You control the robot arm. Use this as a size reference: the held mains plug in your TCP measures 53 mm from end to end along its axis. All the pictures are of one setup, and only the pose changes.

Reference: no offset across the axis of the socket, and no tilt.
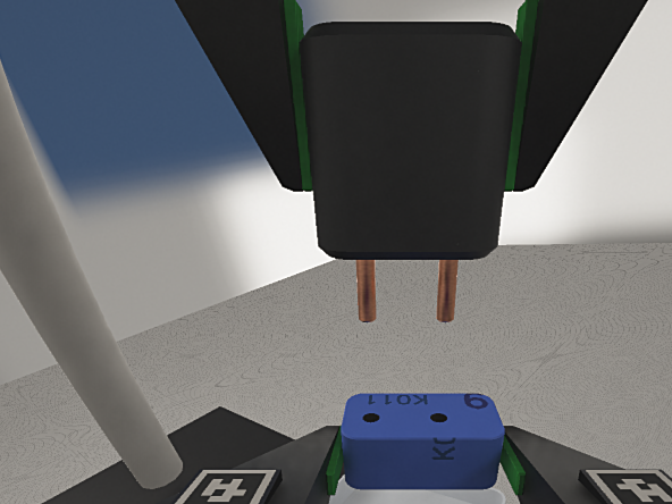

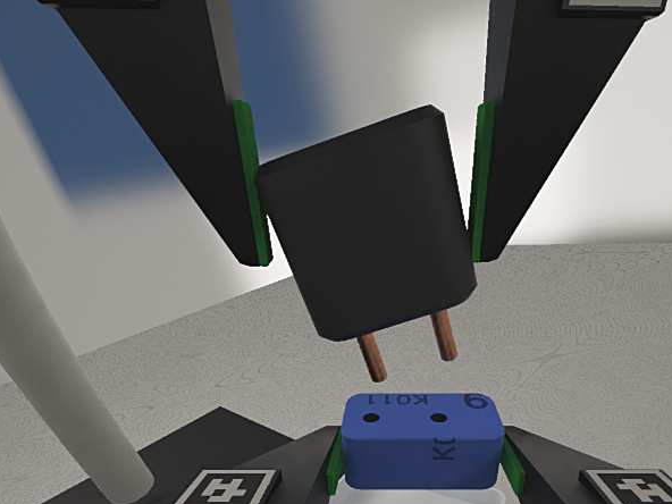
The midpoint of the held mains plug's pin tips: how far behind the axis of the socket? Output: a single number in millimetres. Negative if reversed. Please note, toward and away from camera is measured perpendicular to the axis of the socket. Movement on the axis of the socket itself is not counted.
0.1
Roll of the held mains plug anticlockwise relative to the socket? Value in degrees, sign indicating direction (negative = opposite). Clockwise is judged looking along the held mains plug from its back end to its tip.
4
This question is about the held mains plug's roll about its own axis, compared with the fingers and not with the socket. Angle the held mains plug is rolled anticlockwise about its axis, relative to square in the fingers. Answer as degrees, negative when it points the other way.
0
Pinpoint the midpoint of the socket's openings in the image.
(404, 417)
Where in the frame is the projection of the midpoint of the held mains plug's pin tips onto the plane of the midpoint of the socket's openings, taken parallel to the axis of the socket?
(413, 417)
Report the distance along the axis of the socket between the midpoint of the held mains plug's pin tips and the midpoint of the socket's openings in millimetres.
15.2 mm

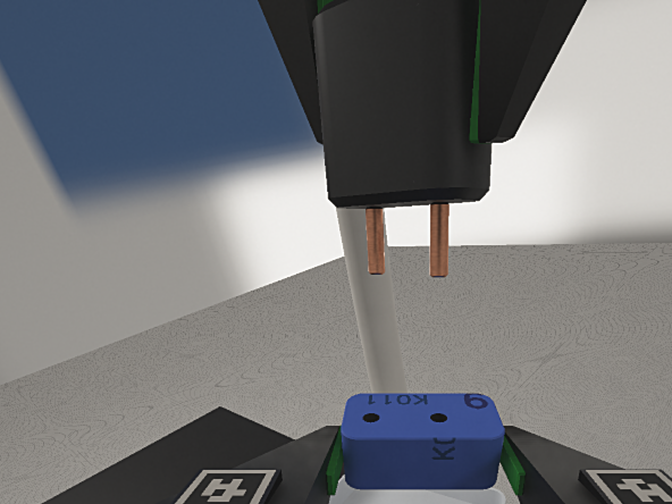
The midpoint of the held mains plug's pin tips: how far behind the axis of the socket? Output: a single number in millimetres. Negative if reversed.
8.4
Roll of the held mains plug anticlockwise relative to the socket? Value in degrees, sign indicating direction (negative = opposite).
-36
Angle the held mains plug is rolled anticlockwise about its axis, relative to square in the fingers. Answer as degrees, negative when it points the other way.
7
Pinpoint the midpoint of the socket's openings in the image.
(404, 417)
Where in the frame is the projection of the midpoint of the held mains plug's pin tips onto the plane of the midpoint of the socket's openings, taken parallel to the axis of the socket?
(404, 402)
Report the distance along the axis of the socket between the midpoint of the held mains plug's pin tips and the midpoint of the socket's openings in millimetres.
37.1 mm
